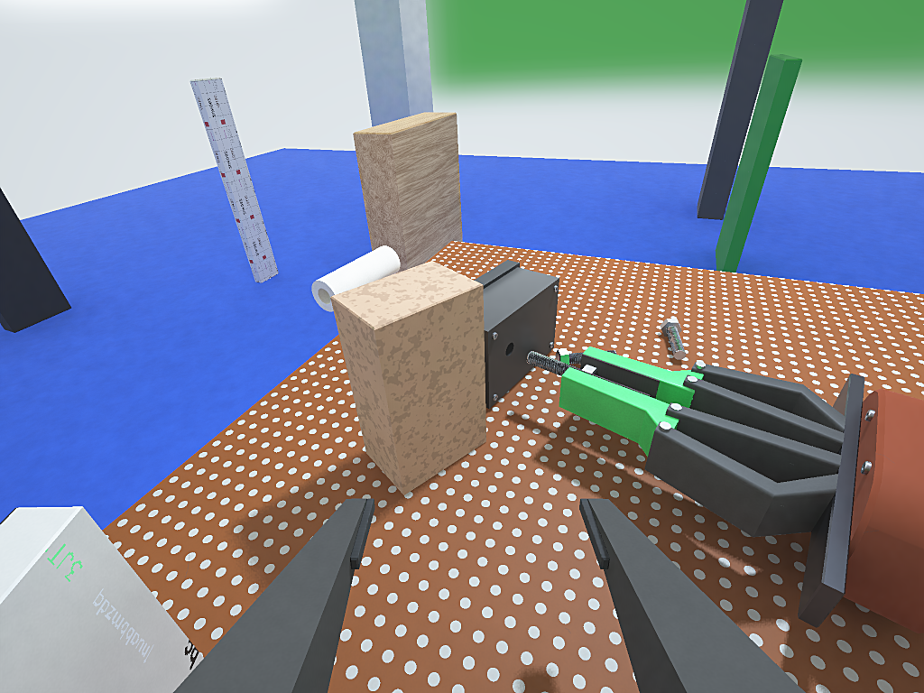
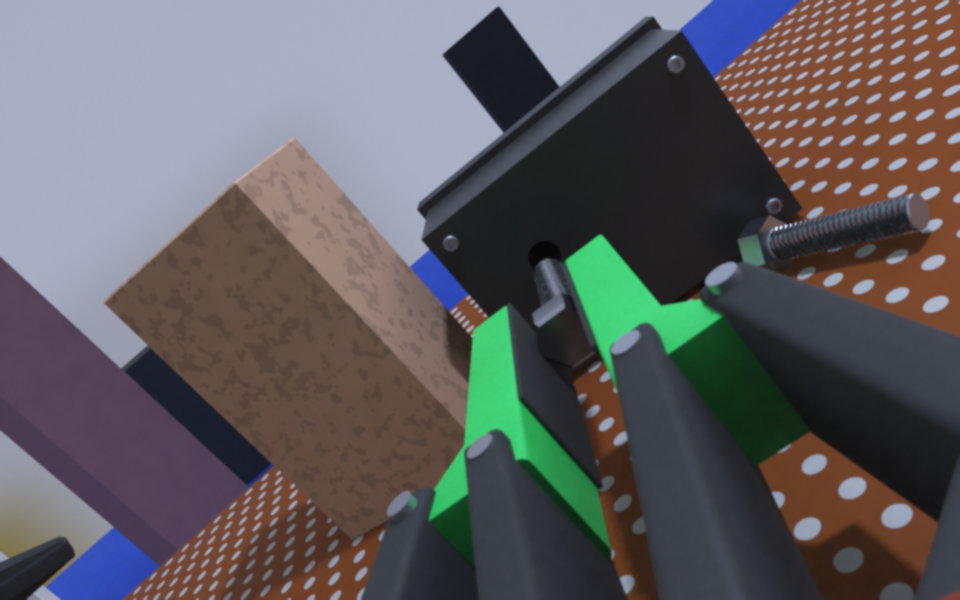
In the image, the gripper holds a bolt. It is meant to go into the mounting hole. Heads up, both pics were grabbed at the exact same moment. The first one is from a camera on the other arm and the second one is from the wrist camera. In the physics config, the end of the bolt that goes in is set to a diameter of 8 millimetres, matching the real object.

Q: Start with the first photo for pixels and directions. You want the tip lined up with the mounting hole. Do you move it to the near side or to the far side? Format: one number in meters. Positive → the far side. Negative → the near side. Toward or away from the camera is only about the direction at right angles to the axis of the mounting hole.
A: 0.0000
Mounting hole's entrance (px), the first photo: [509, 349]
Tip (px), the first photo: [529, 356]
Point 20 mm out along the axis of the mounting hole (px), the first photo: [538, 360]
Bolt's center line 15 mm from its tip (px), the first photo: [552, 365]
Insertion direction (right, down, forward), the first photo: [-0.79, -0.31, 0.53]
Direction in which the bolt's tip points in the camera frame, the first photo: [-0.78, -0.31, 0.54]
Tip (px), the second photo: [549, 273]
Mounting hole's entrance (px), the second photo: [544, 256]
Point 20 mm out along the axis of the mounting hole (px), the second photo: [552, 281]
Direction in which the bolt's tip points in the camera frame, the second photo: [0.00, -0.35, 0.94]
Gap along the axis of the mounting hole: 0.0140 m
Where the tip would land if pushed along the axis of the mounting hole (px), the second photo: [544, 256]
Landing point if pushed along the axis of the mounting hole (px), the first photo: [509, 349]
